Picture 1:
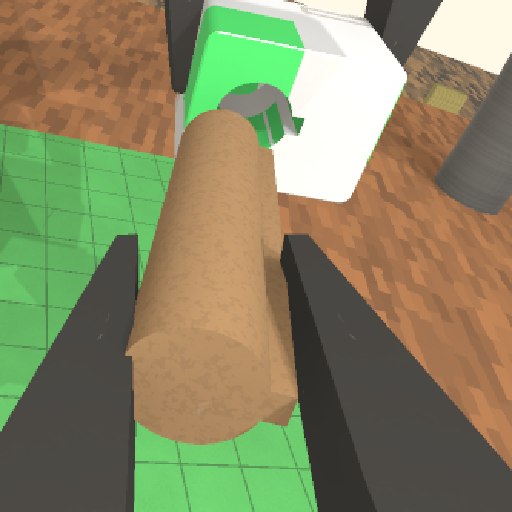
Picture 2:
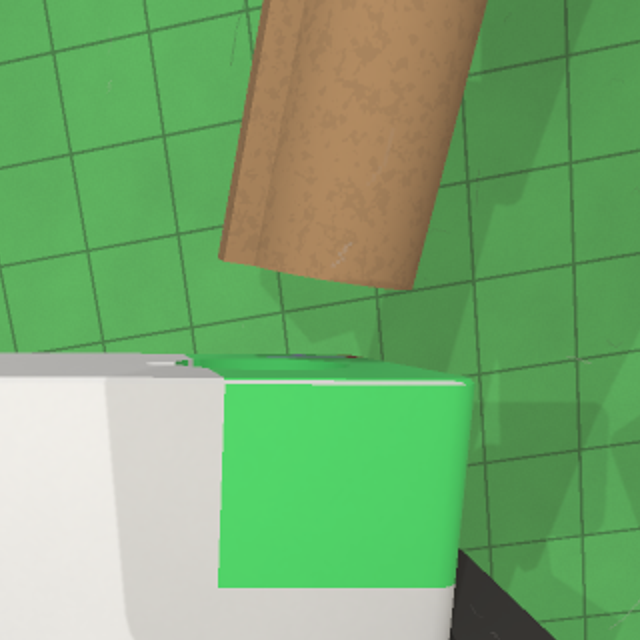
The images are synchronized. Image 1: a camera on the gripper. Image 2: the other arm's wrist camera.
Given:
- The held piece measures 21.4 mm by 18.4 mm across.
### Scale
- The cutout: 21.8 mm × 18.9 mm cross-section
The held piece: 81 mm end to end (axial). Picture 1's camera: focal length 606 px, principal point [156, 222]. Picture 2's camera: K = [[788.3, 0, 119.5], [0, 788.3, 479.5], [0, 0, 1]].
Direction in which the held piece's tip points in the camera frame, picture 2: [-0.14, 0.93, 0.34]
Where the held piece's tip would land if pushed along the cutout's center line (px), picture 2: [322, 361]
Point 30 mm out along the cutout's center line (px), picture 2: [273, 63]
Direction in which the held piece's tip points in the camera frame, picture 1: [0.13, -0.47, 0.87]
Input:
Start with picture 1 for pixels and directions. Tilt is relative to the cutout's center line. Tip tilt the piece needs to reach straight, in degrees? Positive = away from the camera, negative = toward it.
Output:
-10°
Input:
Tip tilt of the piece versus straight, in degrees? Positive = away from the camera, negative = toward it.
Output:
+10°
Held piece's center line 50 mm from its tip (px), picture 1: [207, 256]
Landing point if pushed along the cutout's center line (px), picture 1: [217, 127]
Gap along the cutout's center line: 10 mm
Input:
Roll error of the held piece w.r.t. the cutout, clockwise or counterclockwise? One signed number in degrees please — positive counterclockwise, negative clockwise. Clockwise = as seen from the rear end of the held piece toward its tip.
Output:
1
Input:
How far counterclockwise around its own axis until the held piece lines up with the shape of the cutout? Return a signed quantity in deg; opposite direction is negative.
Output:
-1
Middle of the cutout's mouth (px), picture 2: [260, 363]
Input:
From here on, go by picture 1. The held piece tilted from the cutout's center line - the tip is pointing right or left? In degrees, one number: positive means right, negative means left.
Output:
4
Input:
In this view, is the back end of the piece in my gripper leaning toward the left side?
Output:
Yes
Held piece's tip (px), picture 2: [327, 275]
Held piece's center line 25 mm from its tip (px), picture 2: [383, 23]
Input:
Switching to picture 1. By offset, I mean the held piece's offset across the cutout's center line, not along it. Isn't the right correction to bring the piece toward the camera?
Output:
Yes
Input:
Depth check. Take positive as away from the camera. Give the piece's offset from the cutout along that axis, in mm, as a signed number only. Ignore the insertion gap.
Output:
+1
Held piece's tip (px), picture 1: [219, 147]
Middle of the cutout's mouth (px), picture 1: [253, 118]
